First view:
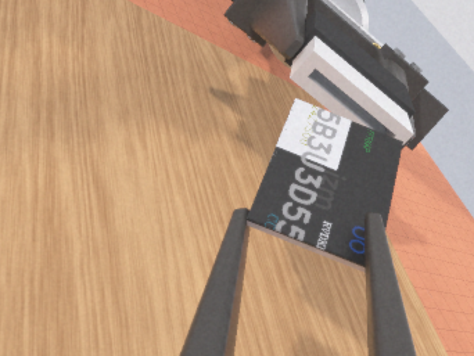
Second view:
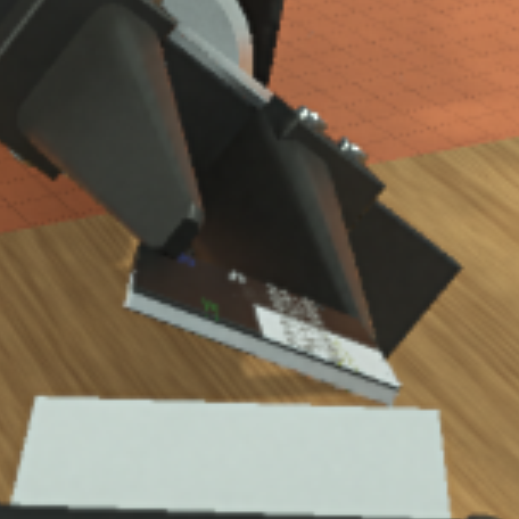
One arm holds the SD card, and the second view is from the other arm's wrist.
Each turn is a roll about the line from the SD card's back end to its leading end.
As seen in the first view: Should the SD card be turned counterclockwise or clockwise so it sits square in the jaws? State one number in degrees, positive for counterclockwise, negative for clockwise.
16.8
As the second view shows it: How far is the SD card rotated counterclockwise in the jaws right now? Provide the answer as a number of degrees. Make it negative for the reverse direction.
16.8
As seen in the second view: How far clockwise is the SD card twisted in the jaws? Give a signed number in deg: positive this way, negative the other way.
-16.8
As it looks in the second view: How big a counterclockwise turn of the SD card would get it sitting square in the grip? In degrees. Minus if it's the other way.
-16.8
